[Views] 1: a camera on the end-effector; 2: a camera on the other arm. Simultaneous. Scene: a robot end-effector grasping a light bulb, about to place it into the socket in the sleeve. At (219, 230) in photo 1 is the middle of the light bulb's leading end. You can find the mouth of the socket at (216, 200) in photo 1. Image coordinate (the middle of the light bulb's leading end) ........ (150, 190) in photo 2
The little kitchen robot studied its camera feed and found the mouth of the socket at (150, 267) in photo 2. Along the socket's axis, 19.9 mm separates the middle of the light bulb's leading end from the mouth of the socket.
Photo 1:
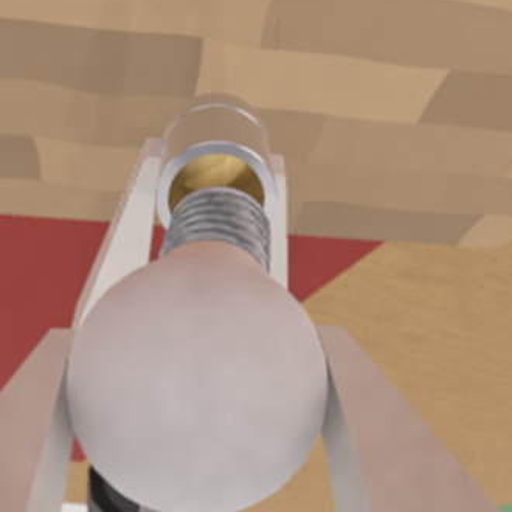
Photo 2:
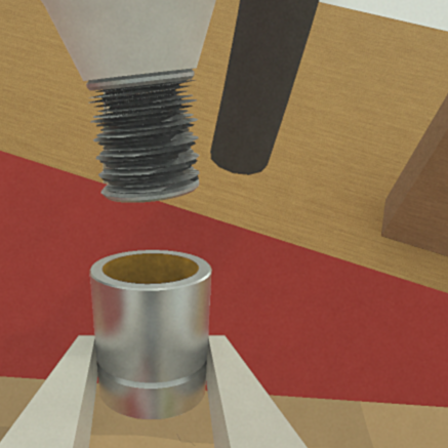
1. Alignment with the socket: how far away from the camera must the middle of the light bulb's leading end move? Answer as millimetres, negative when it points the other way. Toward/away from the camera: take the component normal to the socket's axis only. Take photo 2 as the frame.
-1.9

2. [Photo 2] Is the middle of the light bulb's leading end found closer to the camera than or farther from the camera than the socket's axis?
farther

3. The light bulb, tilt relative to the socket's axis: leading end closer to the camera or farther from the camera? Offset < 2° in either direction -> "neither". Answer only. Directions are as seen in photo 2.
farther

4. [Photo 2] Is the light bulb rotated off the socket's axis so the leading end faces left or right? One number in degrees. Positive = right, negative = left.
5

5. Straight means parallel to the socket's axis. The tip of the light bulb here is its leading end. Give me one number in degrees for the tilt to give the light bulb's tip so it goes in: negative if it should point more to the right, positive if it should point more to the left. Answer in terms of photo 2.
+5°

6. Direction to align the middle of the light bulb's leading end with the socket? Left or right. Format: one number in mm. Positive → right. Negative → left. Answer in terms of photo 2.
-0.4
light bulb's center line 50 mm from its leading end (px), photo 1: (199, 363)
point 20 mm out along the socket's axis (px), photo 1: (217, 236)
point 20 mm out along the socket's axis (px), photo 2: (149, 191)
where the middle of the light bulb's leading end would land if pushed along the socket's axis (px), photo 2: (151, 265)
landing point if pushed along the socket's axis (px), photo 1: (218, 194)

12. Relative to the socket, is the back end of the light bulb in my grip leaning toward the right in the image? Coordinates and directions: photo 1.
No

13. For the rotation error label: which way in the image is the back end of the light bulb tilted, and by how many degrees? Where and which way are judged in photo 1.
Left, 5°

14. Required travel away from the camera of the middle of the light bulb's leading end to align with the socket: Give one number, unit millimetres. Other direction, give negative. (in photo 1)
1.8

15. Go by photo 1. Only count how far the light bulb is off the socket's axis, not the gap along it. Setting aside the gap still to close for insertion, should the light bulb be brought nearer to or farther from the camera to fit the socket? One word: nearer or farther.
farther
